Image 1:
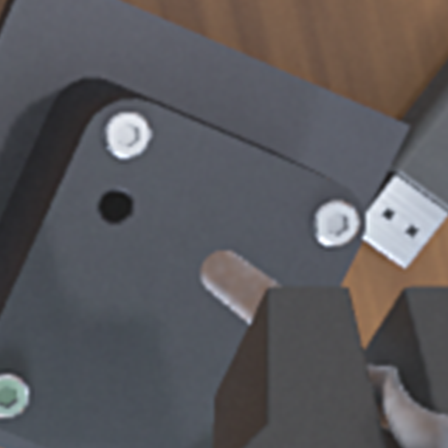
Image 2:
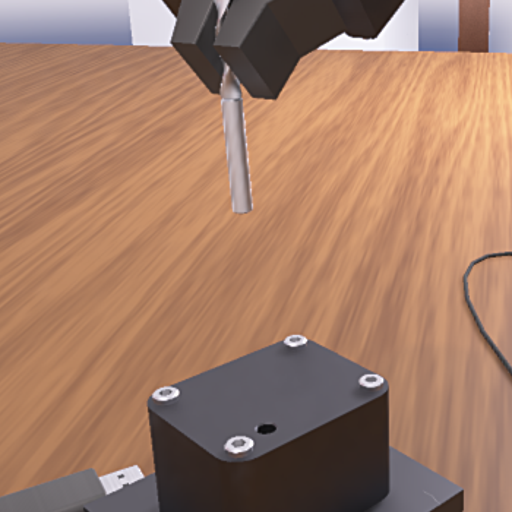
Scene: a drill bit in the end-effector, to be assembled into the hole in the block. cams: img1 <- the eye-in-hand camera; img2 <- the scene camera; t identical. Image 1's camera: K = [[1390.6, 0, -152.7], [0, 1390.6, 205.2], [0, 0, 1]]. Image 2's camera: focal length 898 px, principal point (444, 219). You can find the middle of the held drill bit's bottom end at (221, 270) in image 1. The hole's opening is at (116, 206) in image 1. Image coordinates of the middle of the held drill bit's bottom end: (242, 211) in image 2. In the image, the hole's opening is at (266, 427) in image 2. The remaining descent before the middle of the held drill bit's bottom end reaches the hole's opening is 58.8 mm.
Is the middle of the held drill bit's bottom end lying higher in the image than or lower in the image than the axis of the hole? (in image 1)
higher

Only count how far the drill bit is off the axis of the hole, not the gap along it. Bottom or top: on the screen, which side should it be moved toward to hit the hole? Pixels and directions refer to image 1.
bottom

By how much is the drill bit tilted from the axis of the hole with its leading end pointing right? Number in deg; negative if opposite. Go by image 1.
-2.1

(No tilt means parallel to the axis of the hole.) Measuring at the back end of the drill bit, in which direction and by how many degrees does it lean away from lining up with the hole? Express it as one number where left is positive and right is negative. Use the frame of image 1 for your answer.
-2.1°
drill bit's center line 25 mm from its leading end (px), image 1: (308, 338)
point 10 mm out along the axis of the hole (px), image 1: (129, 219)
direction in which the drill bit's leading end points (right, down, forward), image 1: [-0.04, -0.19, 0.98]
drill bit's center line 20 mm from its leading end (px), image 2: (234, 123)
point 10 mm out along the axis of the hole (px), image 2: (264, 392)
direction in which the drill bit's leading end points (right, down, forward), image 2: [0.02, 0.95, 0.32]
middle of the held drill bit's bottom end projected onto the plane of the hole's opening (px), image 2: (258, 437)
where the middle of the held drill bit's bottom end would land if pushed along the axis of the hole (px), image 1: (114, 177)

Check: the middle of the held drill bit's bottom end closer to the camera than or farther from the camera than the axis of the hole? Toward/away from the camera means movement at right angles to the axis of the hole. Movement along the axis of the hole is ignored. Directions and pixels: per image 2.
closer

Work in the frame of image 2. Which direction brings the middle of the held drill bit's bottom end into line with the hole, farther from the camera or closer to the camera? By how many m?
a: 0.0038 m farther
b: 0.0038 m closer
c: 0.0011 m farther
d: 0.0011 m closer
a
